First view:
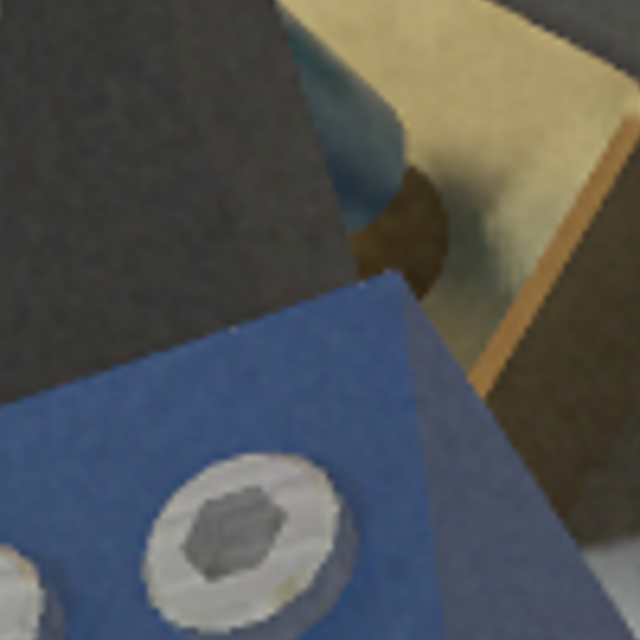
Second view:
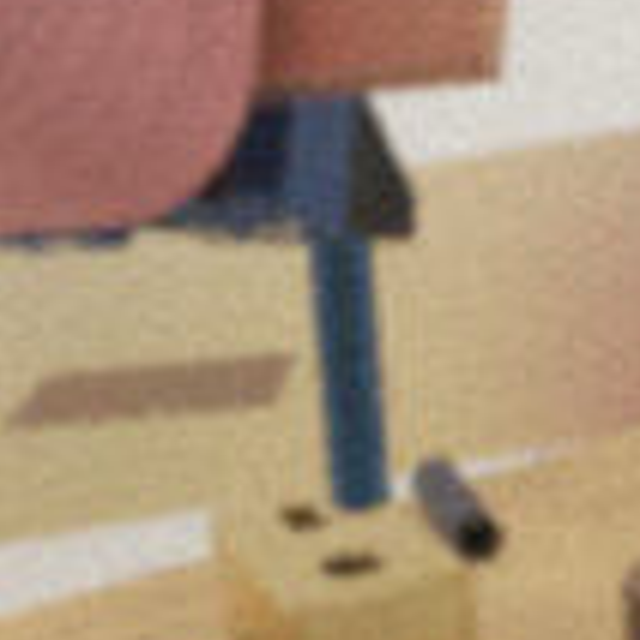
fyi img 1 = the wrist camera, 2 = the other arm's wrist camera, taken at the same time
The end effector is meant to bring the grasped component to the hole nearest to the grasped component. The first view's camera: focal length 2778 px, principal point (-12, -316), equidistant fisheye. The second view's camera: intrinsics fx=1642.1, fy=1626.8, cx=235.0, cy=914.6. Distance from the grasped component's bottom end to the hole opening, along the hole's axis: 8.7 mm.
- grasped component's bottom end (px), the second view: (361, 508)
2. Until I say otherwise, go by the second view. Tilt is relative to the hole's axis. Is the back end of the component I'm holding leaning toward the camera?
No.
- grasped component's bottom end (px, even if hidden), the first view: (337, 168)
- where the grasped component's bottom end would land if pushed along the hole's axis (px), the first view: (381, 198)
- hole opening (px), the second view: (351, 565)
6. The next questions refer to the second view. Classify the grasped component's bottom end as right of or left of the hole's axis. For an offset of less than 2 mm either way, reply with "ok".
right
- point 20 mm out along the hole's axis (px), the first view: (251, 170)
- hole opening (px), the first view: (363, 239)
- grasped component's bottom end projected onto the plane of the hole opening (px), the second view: (366, 560)
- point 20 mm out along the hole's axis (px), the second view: (338, 441)
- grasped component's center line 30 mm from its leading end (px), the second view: (344, 306)
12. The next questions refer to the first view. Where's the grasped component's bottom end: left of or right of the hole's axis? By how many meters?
right, 0.0012 m
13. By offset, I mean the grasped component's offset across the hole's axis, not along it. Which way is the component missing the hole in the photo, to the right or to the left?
It's missing it to the right.
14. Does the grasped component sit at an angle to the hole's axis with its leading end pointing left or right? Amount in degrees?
right, 4°
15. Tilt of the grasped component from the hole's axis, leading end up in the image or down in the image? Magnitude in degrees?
down, 7°
